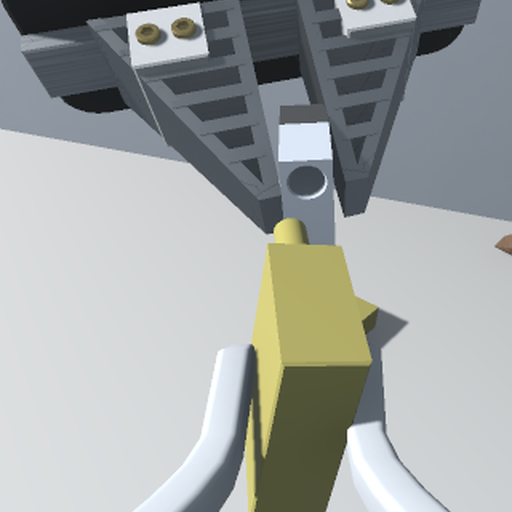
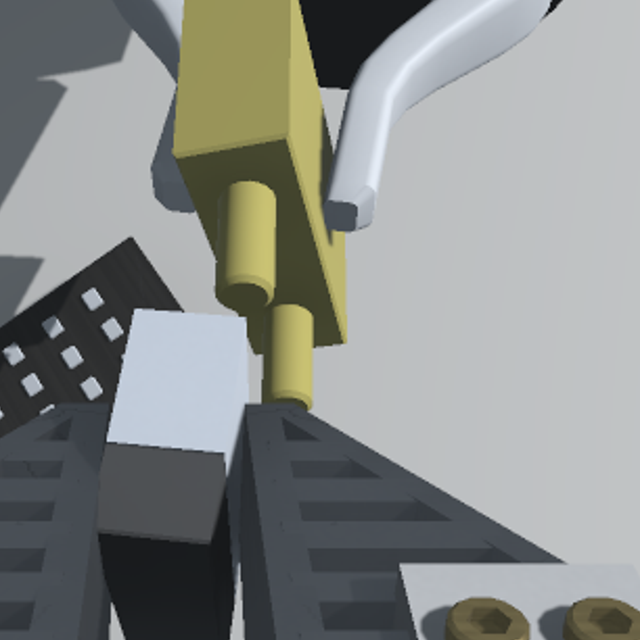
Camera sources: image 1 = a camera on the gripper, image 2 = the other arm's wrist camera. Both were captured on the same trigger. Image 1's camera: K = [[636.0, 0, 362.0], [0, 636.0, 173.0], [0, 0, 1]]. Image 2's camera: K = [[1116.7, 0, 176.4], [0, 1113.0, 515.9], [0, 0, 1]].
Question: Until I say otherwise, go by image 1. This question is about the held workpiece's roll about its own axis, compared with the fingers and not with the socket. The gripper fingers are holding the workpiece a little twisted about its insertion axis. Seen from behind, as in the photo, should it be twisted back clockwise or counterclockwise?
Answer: Counterclockwise
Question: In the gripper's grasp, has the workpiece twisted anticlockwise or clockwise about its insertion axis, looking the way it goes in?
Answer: Clockwise
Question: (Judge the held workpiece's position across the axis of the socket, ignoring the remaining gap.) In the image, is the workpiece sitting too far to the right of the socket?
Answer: No
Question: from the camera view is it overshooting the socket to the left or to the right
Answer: to the left
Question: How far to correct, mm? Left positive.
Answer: -6 mm
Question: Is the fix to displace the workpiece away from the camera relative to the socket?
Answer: No
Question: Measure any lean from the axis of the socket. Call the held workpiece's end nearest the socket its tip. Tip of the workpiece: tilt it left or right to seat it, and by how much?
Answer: Right by 6°
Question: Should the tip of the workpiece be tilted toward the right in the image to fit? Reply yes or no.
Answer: yes
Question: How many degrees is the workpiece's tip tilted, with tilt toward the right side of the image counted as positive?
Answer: -6°
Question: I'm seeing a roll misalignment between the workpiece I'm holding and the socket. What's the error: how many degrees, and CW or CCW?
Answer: 12° CW
